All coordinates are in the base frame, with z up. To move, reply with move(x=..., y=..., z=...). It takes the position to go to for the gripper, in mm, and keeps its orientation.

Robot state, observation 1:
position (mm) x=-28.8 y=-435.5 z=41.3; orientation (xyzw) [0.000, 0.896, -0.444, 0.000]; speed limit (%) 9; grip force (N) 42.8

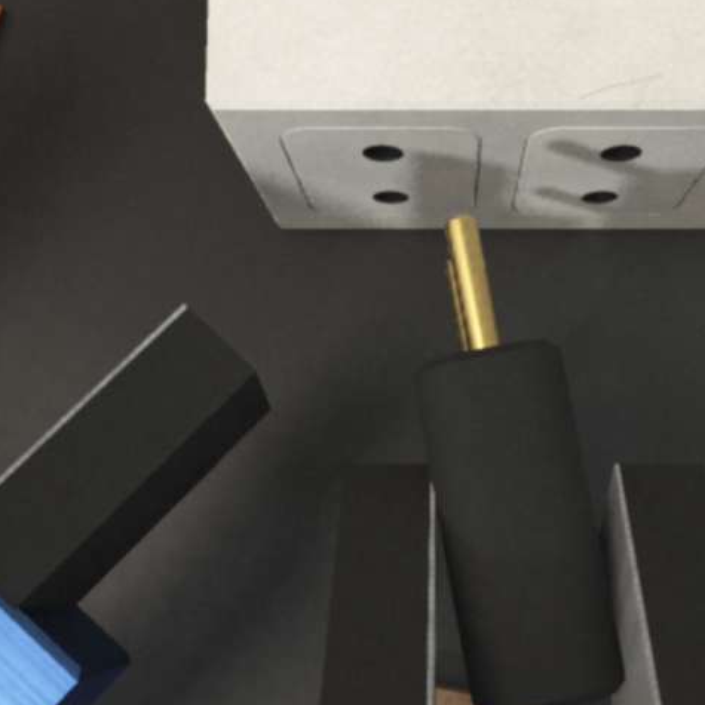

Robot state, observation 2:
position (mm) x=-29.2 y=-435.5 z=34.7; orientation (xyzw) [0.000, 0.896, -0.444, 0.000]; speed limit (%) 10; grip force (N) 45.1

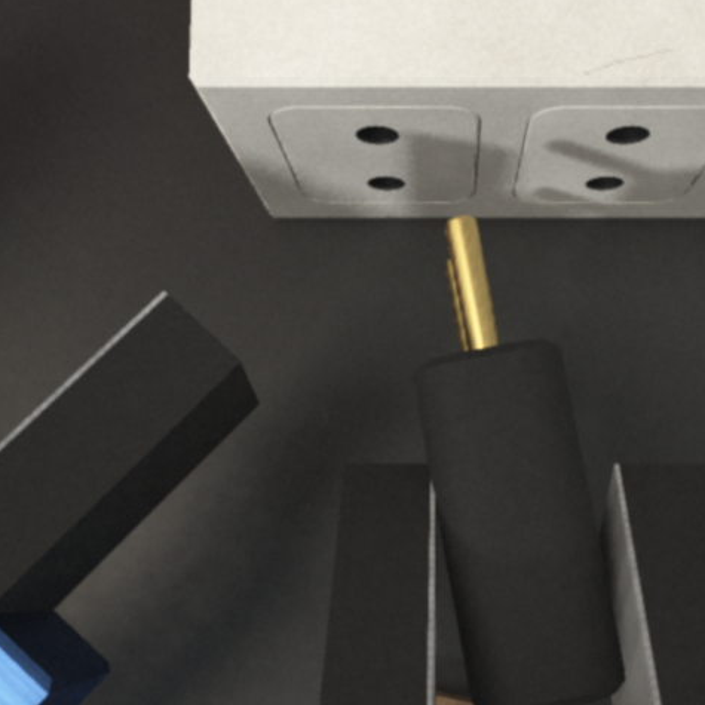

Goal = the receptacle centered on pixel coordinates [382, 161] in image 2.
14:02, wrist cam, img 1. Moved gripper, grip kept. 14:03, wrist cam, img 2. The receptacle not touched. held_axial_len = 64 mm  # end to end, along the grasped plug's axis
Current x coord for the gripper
-29.2 mm
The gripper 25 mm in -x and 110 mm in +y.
move(x=-54.2, y=-325.5, z=34.7)
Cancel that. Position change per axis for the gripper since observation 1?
x=-0.4 y=0.0 z=-6.6
